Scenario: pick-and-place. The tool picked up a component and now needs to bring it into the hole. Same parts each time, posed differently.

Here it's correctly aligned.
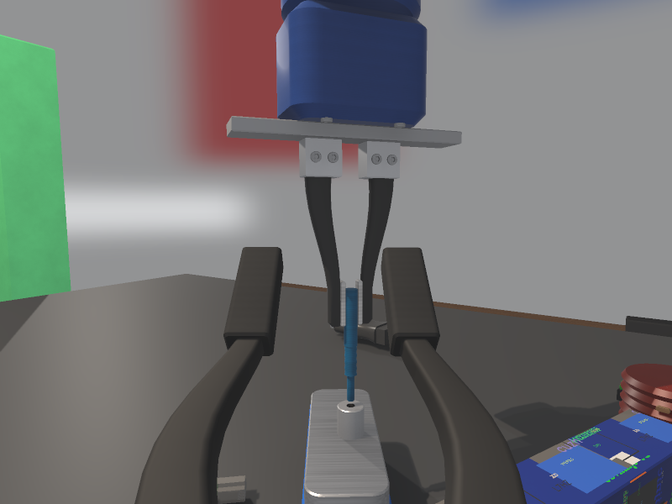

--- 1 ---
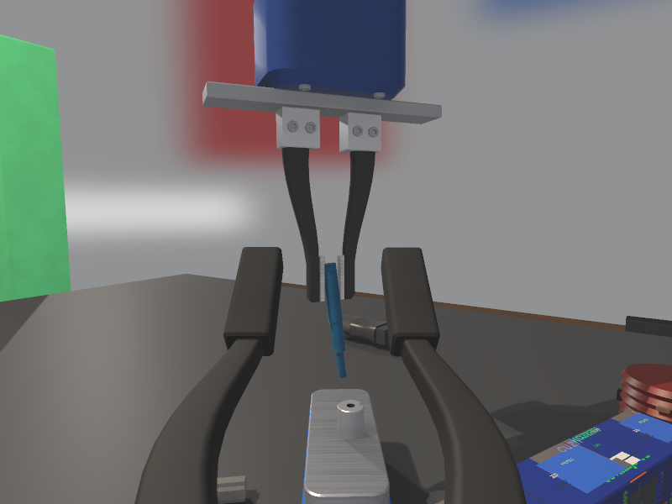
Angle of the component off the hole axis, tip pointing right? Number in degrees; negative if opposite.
7
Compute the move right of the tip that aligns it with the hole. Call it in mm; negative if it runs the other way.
4
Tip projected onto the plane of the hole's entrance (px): (342, 407)

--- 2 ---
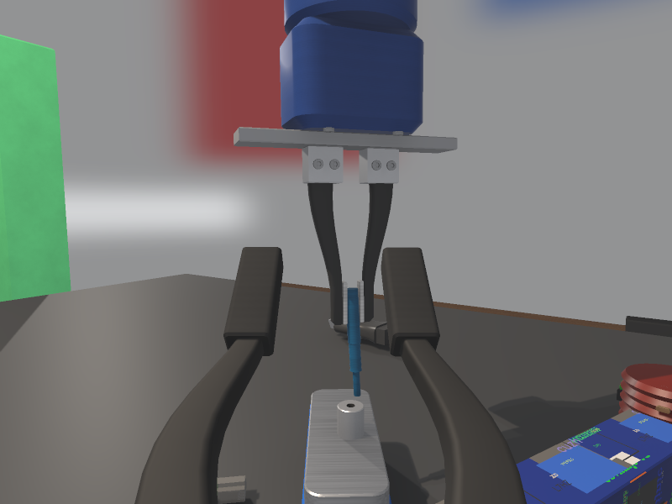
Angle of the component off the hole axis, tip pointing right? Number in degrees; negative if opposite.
3
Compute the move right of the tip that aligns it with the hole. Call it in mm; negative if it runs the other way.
-3
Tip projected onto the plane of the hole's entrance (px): (357, 396)

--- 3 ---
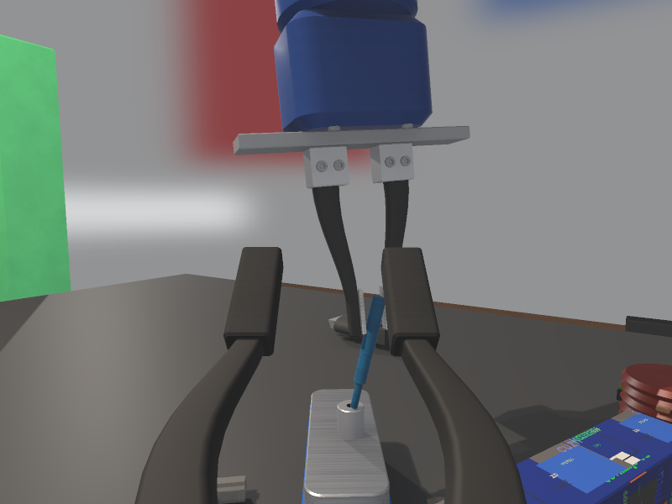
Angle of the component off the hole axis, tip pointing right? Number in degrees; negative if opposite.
-13
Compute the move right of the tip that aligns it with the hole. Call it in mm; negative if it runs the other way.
-1
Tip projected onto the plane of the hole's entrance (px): (353, 408)

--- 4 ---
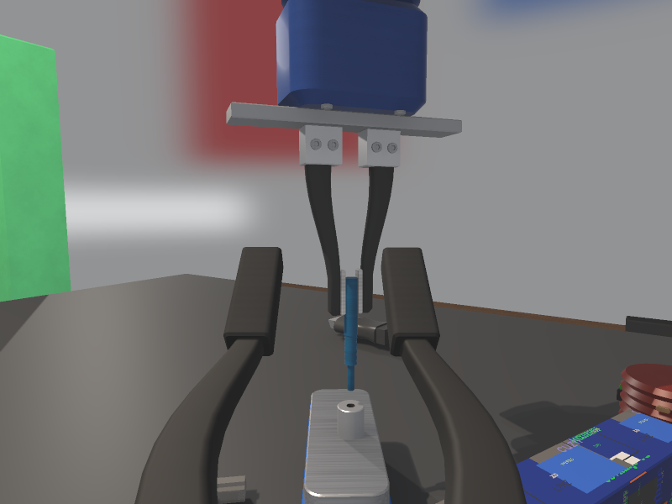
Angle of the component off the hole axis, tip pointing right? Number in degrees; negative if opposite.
0
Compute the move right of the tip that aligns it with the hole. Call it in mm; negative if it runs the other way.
0
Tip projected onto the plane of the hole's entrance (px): (350, 405)

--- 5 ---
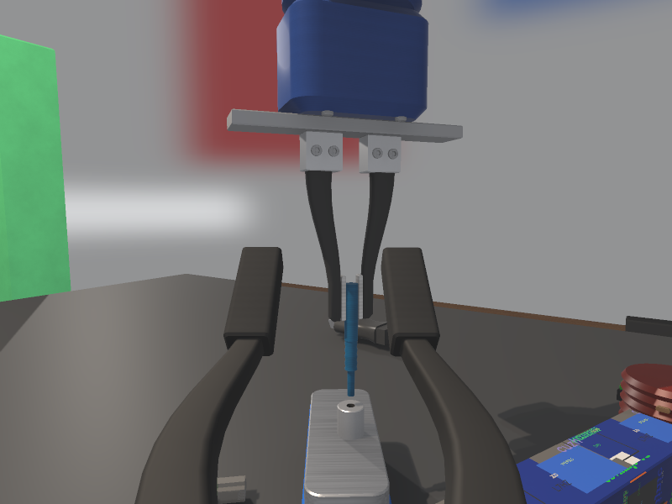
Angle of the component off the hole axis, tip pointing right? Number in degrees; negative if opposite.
0
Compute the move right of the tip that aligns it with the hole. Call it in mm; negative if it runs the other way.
0
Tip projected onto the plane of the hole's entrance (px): (350, 405)

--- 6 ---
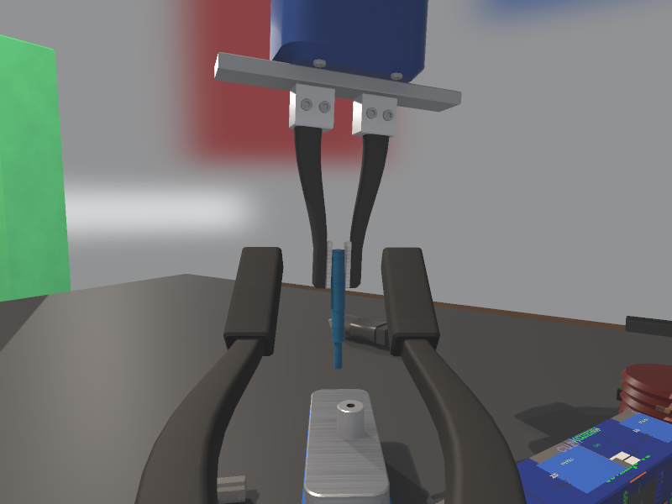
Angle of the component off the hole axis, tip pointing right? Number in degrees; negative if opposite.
0
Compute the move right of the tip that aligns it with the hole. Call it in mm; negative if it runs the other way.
6
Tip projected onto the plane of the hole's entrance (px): (338, 413)
